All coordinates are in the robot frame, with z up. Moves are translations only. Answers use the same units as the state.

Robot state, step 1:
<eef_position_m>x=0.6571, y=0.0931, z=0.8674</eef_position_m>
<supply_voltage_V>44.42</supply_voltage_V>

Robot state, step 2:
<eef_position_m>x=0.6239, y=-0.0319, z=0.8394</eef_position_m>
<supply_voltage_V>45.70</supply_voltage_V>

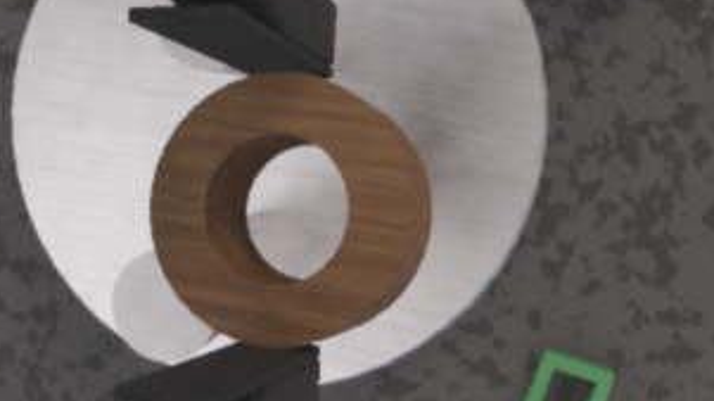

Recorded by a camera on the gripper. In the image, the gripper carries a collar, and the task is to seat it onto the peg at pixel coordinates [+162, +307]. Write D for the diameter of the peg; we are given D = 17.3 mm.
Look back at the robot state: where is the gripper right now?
x=0.6239, y=-0.0319, z=0.8394
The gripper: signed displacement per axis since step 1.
x=-0.0332, y=-0.1250, z=-0.0280
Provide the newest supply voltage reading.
45.70 V
